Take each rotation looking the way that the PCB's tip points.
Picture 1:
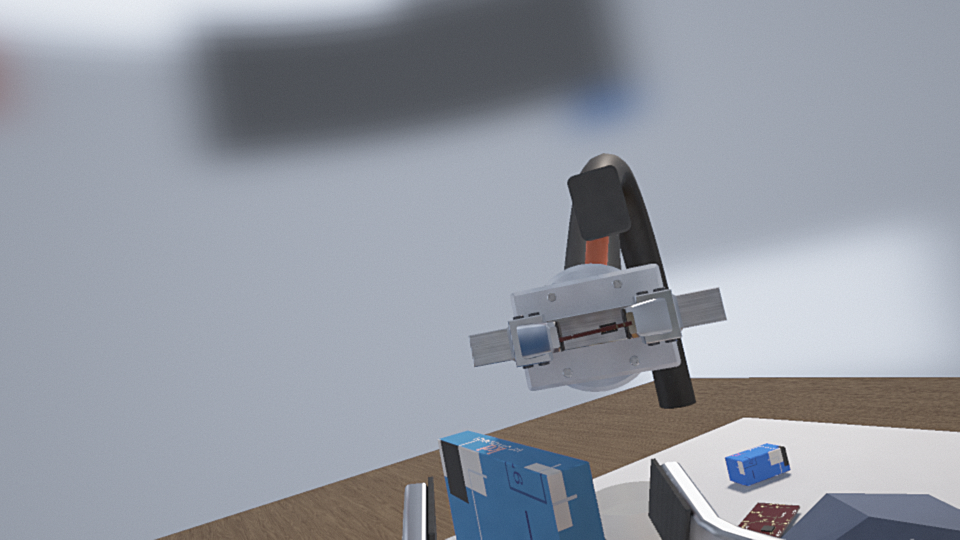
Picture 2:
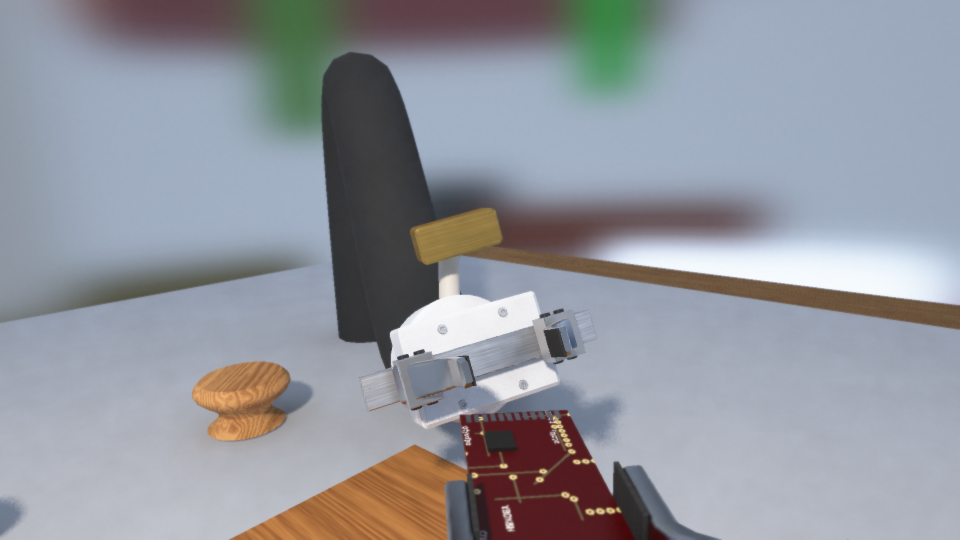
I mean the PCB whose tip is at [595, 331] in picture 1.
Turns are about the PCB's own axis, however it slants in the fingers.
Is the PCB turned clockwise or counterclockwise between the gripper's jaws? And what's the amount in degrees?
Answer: 3° clockwise
